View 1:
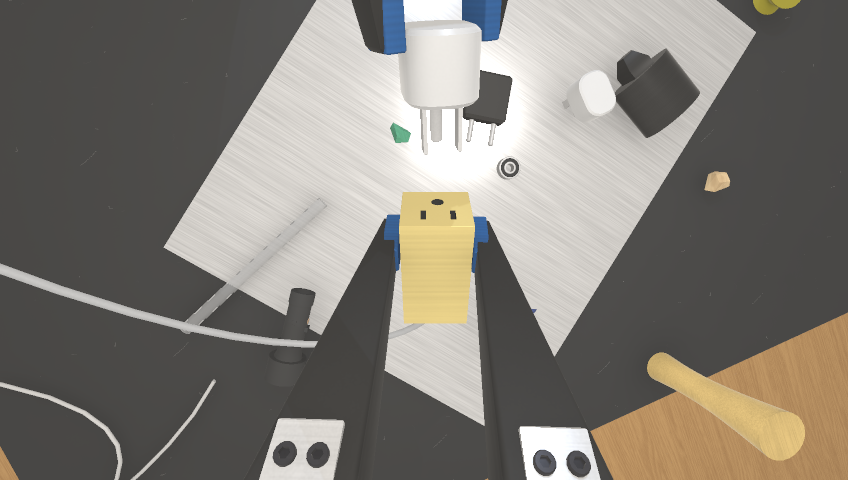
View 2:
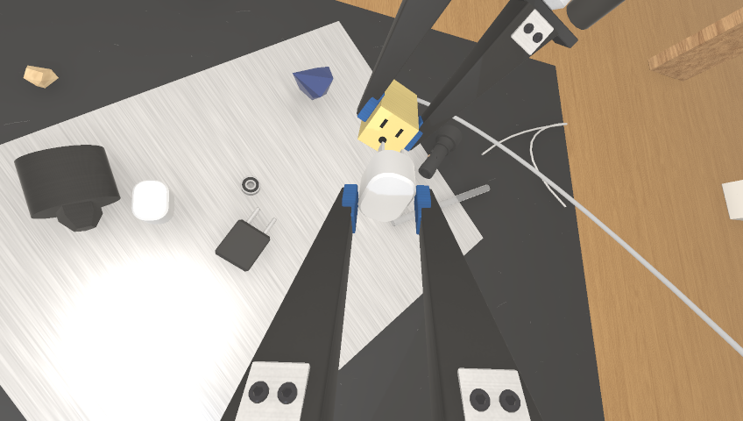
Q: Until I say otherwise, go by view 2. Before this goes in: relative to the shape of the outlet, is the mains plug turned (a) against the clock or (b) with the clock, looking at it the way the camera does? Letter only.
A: a
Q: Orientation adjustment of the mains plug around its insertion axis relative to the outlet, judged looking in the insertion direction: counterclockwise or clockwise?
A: clockwise
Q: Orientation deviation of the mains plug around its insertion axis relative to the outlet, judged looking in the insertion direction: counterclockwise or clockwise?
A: counterclockwise
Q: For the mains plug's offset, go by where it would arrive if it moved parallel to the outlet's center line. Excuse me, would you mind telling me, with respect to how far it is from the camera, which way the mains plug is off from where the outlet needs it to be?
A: Too near the camera
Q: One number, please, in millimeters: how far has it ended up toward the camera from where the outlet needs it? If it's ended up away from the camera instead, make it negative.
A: +1.7 mm
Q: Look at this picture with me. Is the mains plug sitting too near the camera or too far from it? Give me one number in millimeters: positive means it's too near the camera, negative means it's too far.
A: +1.7 mm
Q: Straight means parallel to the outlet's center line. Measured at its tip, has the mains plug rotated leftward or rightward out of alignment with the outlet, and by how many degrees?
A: Leftward, 2.0°
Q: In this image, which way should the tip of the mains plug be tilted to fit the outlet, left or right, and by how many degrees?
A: Right, 2.0 degrees
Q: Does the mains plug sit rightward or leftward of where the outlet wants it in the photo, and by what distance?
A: Rightward, 1.1 mm
